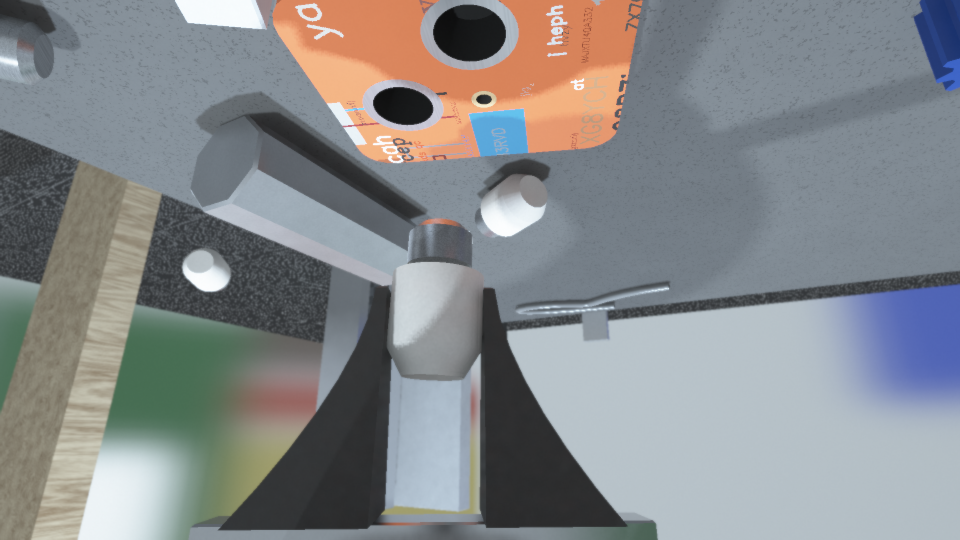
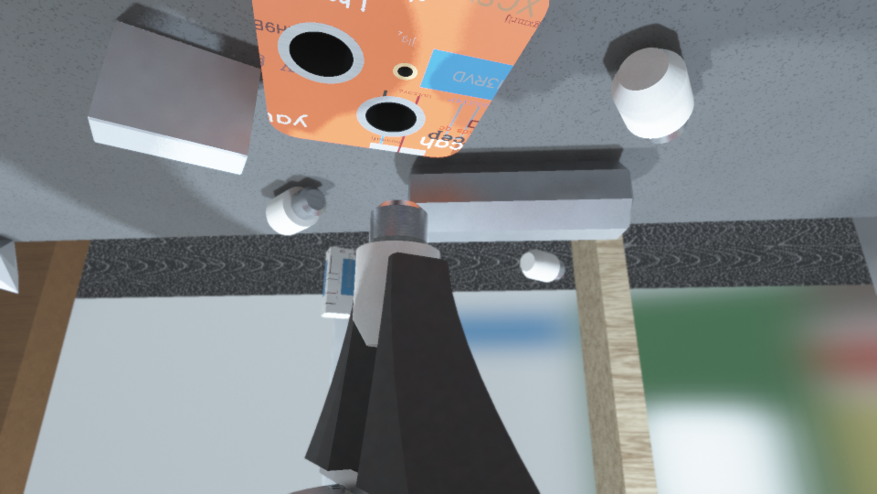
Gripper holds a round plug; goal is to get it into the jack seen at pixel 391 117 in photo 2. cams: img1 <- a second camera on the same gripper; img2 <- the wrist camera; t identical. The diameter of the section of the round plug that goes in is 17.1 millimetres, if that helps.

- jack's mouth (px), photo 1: (403, 107)
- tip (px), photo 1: (441, 227)
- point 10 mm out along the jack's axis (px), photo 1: (401, 135)
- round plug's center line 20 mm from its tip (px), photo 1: (437, 298)
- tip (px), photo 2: (399, 207)
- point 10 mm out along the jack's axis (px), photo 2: (390, 142)
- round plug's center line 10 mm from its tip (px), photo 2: (398, 239)
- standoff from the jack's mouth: 39.2 mm
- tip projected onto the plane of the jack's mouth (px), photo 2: (403, 96)
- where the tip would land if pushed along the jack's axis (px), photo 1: (446, 106)
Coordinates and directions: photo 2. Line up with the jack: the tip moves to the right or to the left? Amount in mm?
3.8 mm left
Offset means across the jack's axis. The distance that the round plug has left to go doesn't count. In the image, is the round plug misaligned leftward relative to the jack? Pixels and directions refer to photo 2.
No
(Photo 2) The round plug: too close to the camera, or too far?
Too close
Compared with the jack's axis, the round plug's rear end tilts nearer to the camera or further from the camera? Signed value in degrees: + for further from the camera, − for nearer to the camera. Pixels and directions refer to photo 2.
2
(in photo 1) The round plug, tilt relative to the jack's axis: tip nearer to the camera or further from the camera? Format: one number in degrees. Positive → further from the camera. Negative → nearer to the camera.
-1
